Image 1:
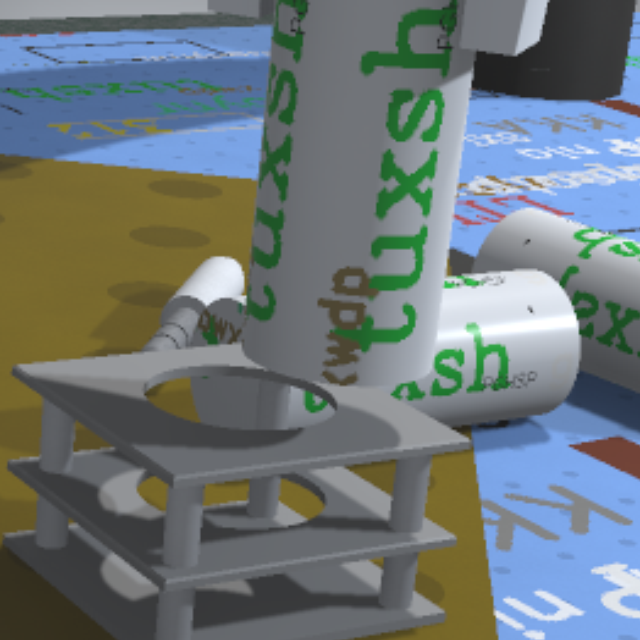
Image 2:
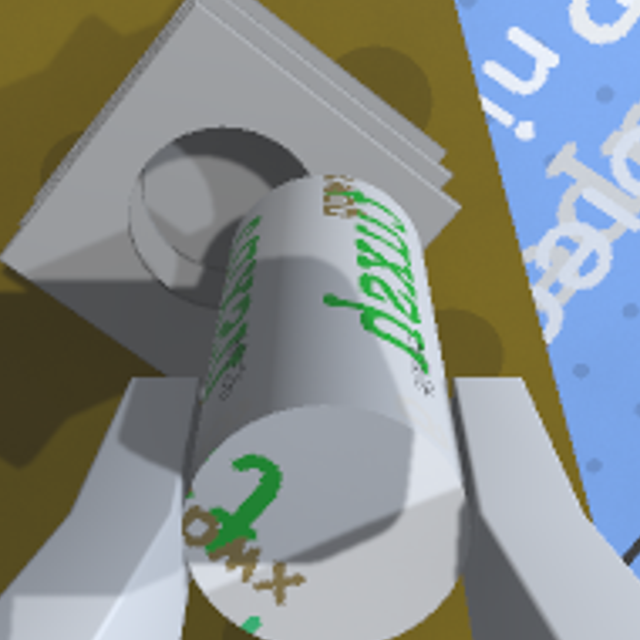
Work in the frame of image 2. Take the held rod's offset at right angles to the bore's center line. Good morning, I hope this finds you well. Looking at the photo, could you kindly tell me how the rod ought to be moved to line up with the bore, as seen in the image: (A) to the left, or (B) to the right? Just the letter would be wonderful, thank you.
A
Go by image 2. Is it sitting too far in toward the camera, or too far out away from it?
Too far out away from it
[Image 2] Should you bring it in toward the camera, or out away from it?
In toward the camera
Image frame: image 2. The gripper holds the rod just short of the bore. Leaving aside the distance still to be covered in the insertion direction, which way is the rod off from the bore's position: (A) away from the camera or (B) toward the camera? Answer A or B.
A
